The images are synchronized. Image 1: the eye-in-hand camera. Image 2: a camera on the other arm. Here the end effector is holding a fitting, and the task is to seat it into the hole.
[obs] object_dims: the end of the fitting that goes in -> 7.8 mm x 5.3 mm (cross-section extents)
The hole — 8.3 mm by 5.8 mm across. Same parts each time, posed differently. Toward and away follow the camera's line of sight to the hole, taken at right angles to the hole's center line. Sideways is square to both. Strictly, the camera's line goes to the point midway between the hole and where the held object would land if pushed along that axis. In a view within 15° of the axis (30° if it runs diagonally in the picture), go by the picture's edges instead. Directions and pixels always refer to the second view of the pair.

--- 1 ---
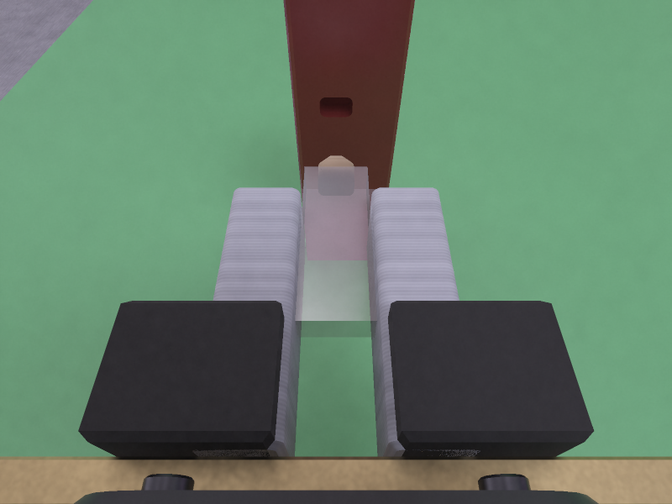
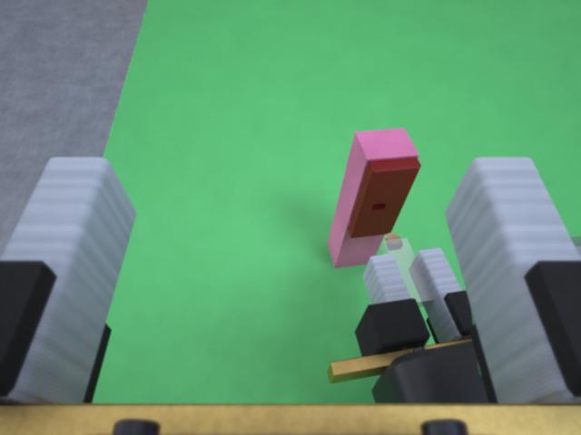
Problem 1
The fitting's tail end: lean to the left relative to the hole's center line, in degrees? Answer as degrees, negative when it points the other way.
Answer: 0.0
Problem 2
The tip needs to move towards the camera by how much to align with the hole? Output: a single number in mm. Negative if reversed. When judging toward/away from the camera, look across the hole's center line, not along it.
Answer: 0.0
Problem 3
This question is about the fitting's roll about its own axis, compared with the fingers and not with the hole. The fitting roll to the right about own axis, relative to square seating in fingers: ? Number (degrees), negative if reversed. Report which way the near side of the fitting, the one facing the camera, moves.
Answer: 0.0
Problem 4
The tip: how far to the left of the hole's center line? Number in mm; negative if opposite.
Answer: 0.0
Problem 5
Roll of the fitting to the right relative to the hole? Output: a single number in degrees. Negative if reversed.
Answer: 0.0
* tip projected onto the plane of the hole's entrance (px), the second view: [378, 206]

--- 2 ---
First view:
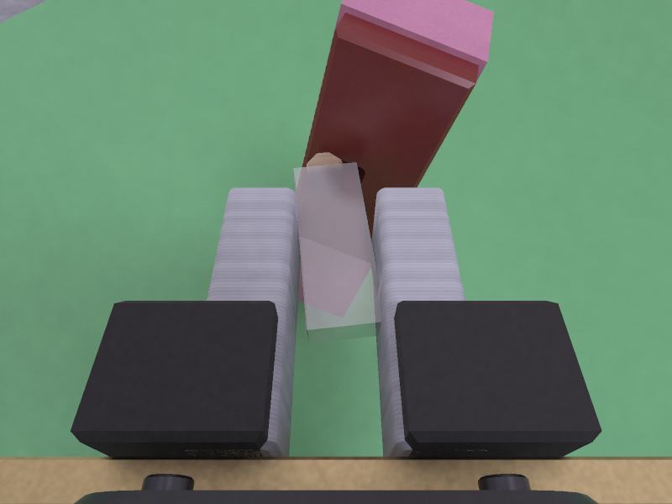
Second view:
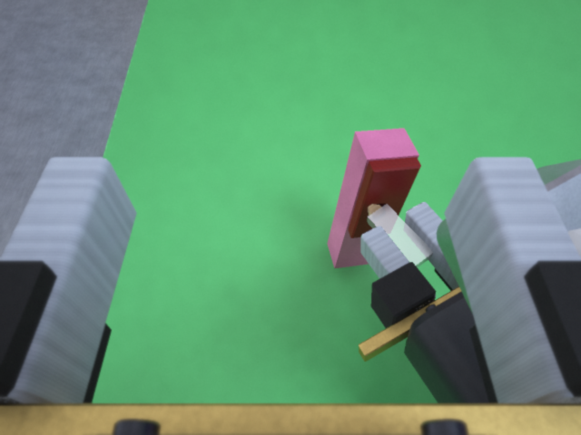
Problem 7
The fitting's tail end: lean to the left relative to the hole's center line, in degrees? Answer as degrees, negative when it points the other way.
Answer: -19.8
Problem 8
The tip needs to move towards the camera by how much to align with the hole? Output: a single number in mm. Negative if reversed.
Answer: -5.5
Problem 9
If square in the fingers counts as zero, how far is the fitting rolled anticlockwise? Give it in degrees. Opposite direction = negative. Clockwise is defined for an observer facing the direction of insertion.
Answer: 0.7
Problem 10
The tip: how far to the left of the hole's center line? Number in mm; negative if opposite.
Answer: 4.1
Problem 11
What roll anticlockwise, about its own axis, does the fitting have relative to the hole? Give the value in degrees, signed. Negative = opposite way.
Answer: 14.3
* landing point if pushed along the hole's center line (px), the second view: [369, 204]
